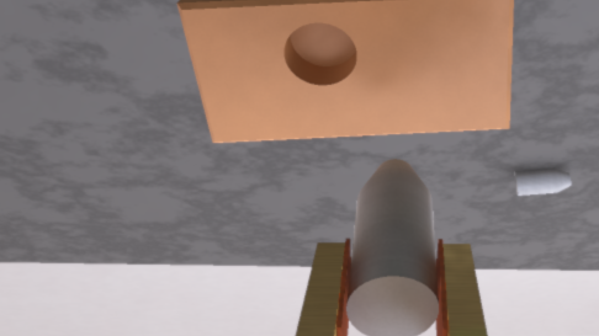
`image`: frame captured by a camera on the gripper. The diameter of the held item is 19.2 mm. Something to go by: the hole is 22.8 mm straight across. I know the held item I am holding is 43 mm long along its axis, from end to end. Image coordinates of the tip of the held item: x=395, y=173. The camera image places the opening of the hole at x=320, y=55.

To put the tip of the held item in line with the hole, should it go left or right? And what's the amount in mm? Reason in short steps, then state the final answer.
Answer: Leading end at x=395, y=173, hole at x=320, y=55
Gap along the axis ≈ 35.5 mm
Pushed straight in, it lands at x=396, y=99
Its miss has a component of 81.0 px right
Scale that way ≈ 3.15 px/mm
Offset = 81.0 / 3.15 = 25.7 mm
Final answer: left, 25.7 mm
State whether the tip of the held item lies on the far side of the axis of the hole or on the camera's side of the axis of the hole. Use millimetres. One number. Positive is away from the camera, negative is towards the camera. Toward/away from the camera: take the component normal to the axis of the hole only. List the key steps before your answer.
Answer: Leading end at x=395, y=173, hole at x=320, y=55
Gap along the axis ≈ 35.5 mm
Pushed straight in, it lands at x=396, y=99
Its miss has a component of 35.0 px away from the camera
Scale that way ≈ 2.64 px/mm
Offset = 35.0 / 2.64 = 13.3 mm
Final answer: 13.3
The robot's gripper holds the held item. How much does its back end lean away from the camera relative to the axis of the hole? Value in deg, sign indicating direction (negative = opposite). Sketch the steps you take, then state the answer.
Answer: If it were straight, the held item would be seen about 42° from end-on
It's seen about 39° from end-on
Its back end leans 42 - 39 = 3° towards the camera, so its leading end points away from the camera
Final answer: -3
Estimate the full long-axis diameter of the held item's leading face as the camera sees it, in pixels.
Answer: 37 px
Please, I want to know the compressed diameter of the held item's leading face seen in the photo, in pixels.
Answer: 29 px
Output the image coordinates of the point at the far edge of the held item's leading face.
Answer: x=392, y=188
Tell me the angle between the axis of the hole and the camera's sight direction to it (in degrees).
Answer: 32°
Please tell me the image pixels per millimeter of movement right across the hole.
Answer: 3.2
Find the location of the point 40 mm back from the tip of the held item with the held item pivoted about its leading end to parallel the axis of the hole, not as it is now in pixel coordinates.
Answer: x=392, y=301
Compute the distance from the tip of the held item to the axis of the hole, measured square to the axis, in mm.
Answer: 29.0 mm
